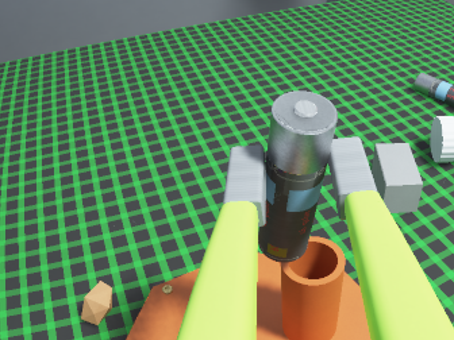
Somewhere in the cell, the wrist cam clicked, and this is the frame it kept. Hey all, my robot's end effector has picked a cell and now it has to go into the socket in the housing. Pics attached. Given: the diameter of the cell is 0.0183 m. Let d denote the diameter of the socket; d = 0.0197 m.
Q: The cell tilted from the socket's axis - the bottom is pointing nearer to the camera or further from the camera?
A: Further
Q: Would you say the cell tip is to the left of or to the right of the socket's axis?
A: Left
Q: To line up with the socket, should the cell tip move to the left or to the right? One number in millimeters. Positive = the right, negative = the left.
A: 12
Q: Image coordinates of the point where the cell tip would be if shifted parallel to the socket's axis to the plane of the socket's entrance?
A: [283, 265]
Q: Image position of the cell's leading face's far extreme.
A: [283, 222]
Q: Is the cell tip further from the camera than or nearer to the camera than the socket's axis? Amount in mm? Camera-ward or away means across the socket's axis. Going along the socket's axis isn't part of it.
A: Nearer, 3 mm
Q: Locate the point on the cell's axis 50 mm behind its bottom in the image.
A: [298, 149]
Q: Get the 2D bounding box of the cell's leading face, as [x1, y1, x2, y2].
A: [257, 222, 307, 263]
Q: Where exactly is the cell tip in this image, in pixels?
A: [282, 242]
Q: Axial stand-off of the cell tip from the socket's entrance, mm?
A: 14 mm
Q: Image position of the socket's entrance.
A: [312, 259]
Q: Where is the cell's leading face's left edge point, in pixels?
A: [257, 240]
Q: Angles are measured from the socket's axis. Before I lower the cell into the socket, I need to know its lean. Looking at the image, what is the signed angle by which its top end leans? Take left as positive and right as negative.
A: -6.2°
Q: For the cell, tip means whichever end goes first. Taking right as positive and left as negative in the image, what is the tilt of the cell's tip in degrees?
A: -6.2°
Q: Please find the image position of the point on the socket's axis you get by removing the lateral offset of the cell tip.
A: [314, 236]
